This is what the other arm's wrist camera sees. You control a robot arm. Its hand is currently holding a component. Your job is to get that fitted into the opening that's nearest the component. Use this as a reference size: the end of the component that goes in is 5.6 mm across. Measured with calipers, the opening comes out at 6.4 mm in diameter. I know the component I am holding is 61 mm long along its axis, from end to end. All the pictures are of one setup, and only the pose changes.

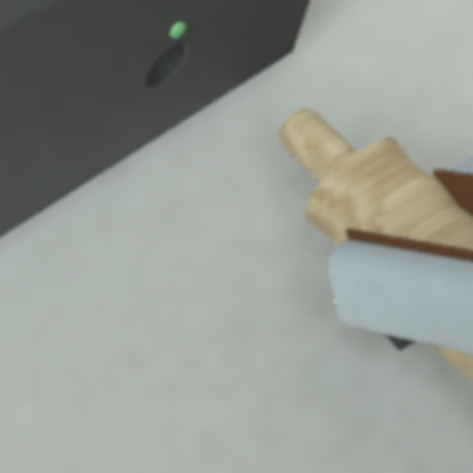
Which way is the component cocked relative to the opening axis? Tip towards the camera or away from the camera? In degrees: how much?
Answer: 2 degrees away

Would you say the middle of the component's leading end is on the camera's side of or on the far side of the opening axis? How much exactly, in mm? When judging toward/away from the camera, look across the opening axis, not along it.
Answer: 1 mm to the far side

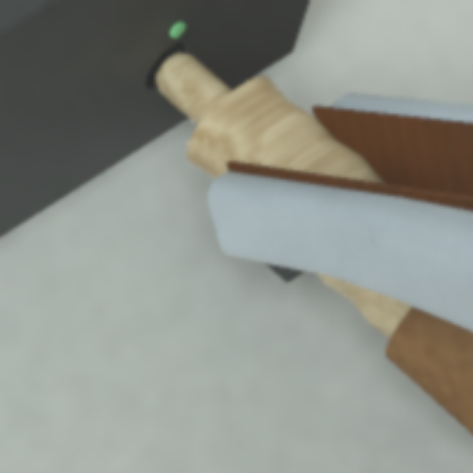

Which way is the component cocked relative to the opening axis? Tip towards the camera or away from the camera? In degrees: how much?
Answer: 0 degrees

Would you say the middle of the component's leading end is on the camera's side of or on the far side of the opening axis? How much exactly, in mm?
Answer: 0 mm

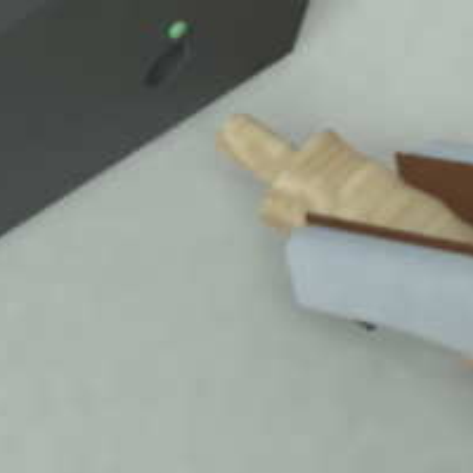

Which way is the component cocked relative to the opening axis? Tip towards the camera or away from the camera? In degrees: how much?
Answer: 5 degrees towards

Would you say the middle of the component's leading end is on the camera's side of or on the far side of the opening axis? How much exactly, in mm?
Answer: 1 mm to the far side

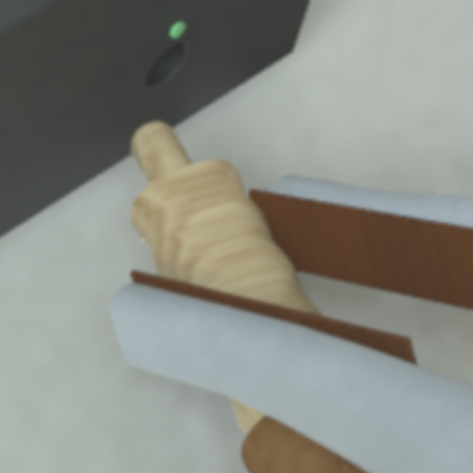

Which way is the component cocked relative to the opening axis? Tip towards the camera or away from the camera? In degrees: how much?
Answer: 15 degrees away

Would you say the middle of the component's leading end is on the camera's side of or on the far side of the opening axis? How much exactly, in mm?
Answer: 5 mm to the camera's side

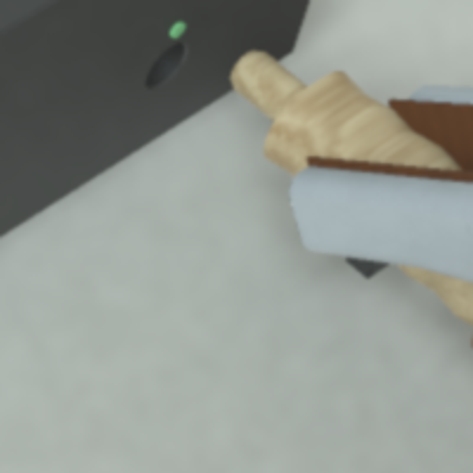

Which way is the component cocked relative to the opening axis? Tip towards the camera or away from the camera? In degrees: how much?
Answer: 2 degrees away

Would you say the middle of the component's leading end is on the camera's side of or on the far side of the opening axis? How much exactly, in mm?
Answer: 4 mm to the far side

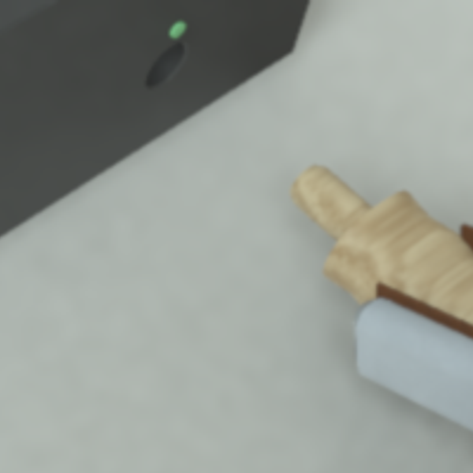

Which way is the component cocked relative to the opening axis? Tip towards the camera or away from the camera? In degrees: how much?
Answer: 0 degrees

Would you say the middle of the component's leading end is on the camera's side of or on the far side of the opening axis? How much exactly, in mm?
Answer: 3 mm to the far side

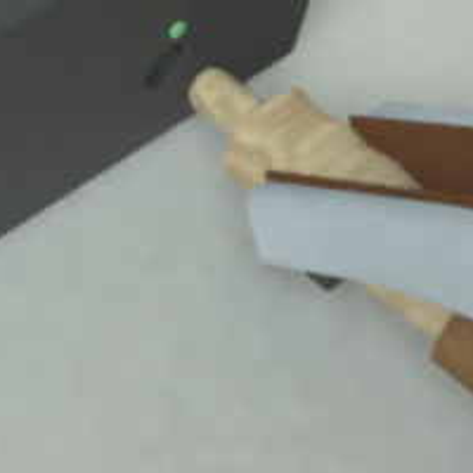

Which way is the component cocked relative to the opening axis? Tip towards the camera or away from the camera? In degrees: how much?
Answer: 0 degrees

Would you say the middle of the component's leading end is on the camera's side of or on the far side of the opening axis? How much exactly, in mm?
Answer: 3 mm to the far side

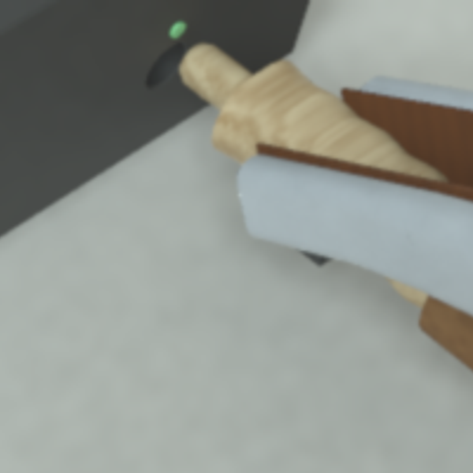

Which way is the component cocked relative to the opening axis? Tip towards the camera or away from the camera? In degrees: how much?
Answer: 4 degrees away

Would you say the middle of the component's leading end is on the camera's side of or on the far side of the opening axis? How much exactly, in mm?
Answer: 2 mm to the far side
